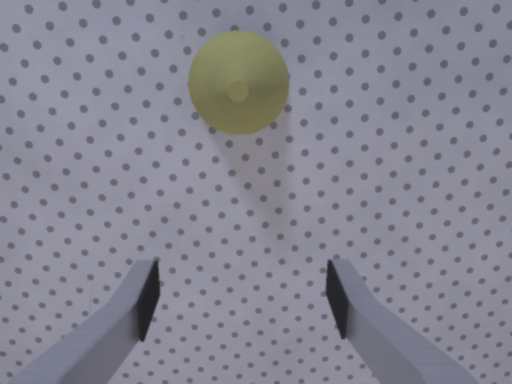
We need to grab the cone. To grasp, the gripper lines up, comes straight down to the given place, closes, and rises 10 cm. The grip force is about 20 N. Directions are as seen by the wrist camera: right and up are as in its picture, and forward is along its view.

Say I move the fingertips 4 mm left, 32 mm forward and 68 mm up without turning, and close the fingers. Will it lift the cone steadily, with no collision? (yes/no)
no

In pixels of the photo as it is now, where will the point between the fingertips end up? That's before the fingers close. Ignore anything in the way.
(237, 110)

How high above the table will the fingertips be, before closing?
48 mm
